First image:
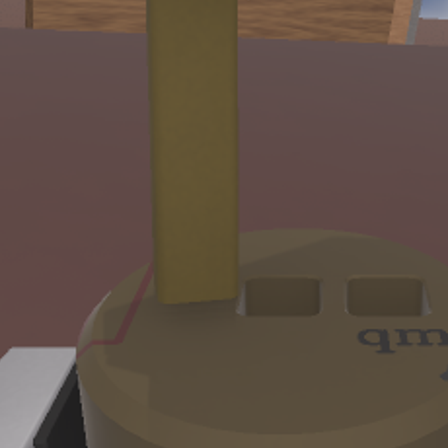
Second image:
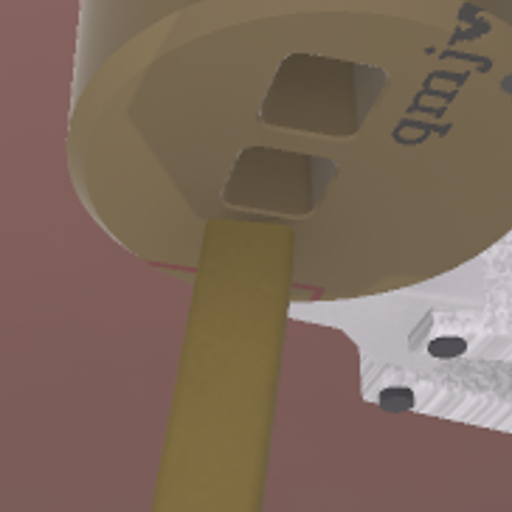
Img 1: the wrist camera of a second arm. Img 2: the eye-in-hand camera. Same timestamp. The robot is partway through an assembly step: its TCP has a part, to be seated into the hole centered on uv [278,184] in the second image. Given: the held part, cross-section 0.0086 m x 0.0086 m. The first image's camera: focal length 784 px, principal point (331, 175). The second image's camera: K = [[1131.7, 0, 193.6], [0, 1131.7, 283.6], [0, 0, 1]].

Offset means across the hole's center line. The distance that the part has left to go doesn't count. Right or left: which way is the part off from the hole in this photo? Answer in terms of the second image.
It's off to the left.
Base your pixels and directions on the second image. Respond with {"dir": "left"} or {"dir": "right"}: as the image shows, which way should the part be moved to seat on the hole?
{"dir": "right"}
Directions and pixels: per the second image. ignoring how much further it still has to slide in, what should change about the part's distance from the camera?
make it closer
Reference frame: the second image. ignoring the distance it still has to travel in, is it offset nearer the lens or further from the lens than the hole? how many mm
further from the lens, 9 mm
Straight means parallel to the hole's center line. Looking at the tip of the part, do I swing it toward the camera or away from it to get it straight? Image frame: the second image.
Toward
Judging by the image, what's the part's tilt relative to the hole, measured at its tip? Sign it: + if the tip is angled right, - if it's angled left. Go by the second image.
7.8°
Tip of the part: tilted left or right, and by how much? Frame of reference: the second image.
Right by 7.8°
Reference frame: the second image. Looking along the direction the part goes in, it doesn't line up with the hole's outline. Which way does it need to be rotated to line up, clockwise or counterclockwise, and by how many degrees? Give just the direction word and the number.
clockwise 16.7
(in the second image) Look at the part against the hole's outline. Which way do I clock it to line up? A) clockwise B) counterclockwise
A
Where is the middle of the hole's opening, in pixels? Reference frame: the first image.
(280, 294)
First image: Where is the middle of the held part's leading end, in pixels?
(195, 287)
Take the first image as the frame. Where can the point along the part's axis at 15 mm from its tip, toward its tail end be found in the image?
(193, 153)
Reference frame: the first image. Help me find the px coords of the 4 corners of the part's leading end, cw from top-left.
(152, 277), (227, 272), (241, 297), (158, 305)
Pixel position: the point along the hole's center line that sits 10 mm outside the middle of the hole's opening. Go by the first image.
(278, 211)
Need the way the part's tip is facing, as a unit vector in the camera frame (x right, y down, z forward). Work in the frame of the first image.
[-0.02, 0.98, 0.21]
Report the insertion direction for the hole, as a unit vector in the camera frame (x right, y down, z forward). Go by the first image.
[0.00, 0.94, 0.35]
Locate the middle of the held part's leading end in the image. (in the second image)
(250, 249)
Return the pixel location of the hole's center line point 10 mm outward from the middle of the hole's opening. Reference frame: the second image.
(281, 277)
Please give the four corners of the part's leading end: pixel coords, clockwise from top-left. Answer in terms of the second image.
(204, 217), (296, 226), (293, 280), (207, 272)
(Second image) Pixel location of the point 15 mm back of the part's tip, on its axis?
(228, 382)
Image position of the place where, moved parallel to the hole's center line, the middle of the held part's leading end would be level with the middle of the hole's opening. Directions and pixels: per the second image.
(250, 242)
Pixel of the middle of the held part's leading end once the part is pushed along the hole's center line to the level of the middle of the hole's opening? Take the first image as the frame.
(196, 294)
